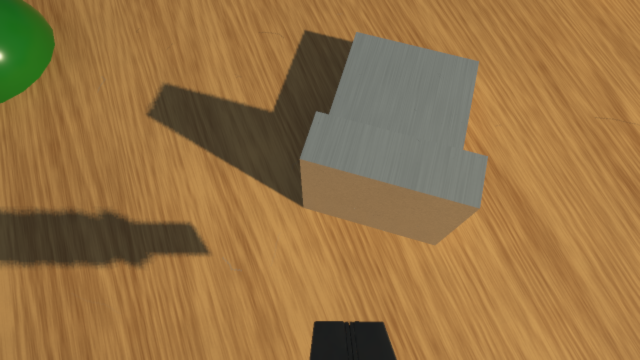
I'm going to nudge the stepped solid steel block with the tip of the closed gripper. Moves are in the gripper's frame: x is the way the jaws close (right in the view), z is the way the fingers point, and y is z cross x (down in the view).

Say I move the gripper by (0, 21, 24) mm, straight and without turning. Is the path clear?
Yes.

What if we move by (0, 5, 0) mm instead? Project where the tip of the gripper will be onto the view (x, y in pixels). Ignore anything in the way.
(347, 350)

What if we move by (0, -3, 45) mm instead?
(340, 251)

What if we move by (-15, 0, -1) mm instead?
(298, 337)

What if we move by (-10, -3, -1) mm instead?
(312, 330)

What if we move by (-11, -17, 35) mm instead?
(311, 229)

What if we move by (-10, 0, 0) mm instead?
(314, 336)
